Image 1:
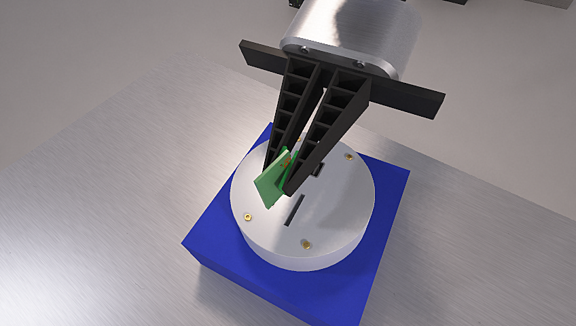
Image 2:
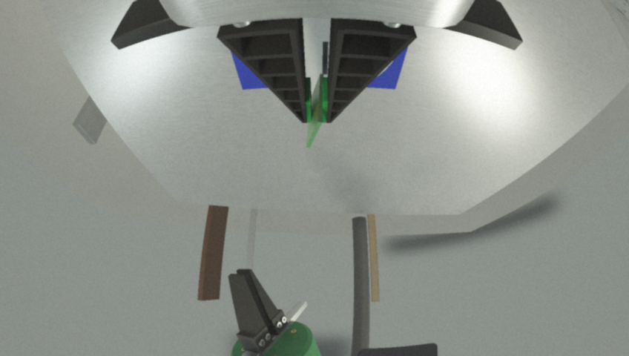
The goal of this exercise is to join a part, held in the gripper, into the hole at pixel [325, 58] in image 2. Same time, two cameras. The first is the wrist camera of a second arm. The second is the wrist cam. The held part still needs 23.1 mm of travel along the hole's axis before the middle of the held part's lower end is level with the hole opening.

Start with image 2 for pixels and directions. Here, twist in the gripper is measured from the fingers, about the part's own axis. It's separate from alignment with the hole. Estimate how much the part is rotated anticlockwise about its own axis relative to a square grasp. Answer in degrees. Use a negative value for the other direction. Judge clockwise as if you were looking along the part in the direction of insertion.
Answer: -15
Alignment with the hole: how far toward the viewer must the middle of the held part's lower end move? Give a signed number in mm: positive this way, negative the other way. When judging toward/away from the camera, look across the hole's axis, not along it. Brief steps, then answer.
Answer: Image 2: leading end at [316, 88], hole at [325, 58]
Image 1: leading end at [281, 194], hole at [294, 209]
Let g be the gap along the axis, d the offset away from image 2's camera, and s the offset to the right in image 2
s ≈ -5.6 mm
In image 2 it looks 16.7 mm out along the axis: 0.57 g + 0.82 d + 0.03 s = 16.7
In image 1 it looks 9.5 mm out along the axis: 0.45 g - 0.77 d - 0.45 s = 9.5
Solving: g = 23.2 mm, d = 4.5 mm
=> 4.5
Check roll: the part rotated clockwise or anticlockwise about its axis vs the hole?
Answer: clockwise
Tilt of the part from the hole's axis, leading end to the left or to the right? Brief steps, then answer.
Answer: Leading end at [316, 88]
30 mm back along its center line: [313, 132]
If it were straight, that would be at [316, 129]
The difference has a component of 2.5 px to the left
At about 2.06 px/mm, that's 2.5 / 2.06 = 1.2 mm
Its tail end leans asin(1.2 / 30) = 2° that way, so its leading end points to the right
=> right
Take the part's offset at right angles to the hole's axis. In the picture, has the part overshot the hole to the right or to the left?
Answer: It has overshot to the left.
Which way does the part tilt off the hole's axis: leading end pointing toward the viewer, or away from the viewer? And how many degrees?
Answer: toward, 4 degrees
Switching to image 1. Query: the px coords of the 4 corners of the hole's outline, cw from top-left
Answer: [300, 193], [305, 195], [288, 226], [283, 224]
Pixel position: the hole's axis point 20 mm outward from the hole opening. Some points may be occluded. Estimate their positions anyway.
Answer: [293, 194]
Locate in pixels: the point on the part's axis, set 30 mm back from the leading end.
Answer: [272, 167]
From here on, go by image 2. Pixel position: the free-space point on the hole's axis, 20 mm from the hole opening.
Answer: [326, 78]
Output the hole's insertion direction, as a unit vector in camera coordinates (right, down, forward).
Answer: [0.01, -0.89, 0.46]
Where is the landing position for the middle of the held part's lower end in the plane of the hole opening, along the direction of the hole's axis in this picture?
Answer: [316, 64]
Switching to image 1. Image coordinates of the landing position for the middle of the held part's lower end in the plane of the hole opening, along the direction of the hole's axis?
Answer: [284, 211]
